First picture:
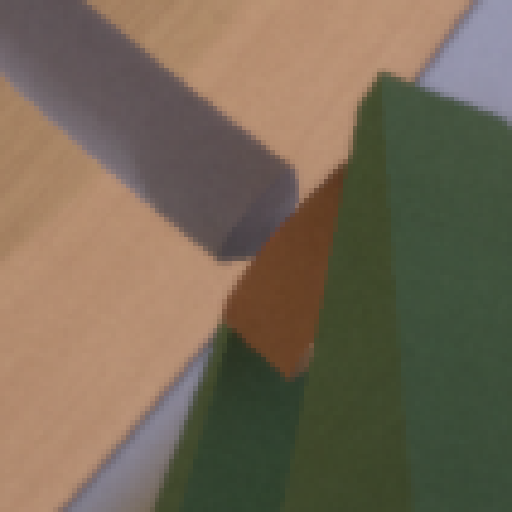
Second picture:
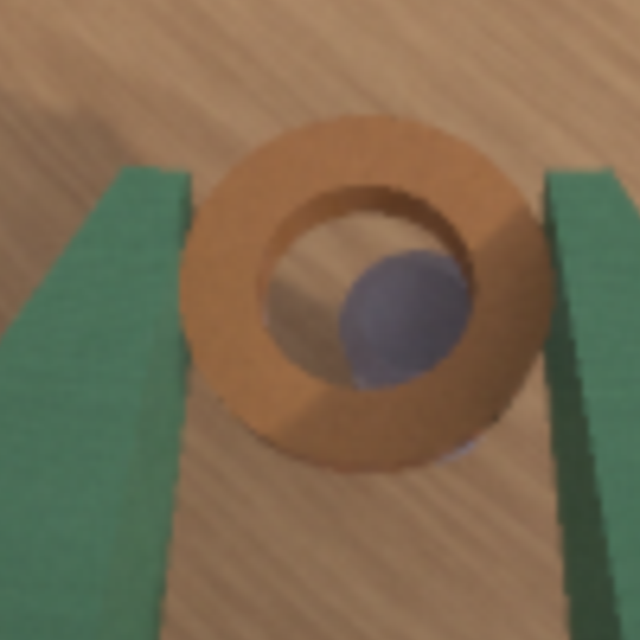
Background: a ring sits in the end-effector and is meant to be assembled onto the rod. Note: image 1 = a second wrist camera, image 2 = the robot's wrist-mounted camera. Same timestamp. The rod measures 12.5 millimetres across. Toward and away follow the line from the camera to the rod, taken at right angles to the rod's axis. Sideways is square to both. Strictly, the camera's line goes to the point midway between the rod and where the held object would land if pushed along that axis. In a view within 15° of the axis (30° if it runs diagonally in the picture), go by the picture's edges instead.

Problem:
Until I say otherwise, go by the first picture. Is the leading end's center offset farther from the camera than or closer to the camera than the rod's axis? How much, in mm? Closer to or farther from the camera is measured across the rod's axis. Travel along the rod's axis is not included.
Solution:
2.5 mm closer

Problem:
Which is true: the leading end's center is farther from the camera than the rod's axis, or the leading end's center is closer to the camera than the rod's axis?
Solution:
Closer

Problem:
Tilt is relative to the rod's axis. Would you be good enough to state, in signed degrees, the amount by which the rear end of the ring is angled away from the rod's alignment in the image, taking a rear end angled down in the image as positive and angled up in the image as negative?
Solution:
+4°

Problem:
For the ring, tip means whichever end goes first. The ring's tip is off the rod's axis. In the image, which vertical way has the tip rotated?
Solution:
Up

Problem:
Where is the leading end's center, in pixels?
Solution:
[314, 223]

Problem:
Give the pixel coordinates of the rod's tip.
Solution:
[272, 227]

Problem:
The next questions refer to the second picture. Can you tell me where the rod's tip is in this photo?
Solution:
[418, 318]

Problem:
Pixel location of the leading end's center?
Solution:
[367, 308]

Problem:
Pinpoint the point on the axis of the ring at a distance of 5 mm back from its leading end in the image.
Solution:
[366, 295]

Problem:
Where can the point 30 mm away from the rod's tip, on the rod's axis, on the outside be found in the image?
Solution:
[404, 205]

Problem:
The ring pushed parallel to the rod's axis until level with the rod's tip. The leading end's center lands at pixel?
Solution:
[369, 318]

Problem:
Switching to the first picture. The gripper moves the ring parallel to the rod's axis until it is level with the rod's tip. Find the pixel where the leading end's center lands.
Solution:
[286, 202]
